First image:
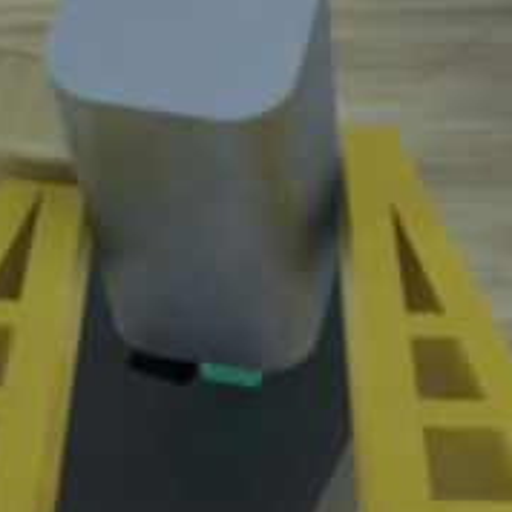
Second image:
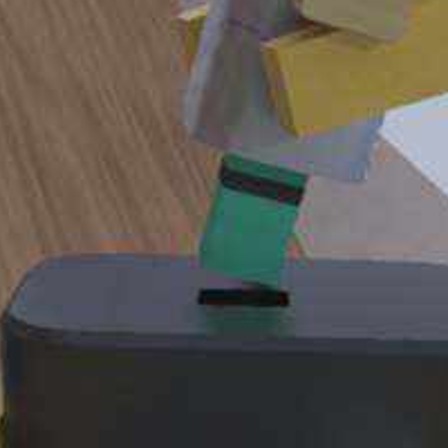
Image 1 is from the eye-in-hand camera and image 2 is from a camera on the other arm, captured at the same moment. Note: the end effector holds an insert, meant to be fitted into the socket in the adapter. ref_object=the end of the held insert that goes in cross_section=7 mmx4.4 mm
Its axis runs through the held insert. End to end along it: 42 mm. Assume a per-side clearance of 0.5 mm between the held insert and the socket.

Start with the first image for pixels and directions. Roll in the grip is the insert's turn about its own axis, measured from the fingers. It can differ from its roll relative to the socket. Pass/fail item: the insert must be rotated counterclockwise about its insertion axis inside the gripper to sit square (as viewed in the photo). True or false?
True
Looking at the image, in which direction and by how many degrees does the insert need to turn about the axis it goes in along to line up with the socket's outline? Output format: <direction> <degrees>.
clockwise 9
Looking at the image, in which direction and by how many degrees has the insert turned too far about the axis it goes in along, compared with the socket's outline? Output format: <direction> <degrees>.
counterclockwise 9
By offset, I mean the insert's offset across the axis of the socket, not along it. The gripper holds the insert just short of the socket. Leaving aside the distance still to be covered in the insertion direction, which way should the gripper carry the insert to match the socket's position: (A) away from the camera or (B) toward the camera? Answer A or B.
A
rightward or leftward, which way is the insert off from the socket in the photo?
rightward
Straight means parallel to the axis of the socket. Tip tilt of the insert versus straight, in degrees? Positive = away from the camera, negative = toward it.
+13°
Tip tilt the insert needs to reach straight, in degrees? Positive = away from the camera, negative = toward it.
-13°
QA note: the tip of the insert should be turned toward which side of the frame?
Left
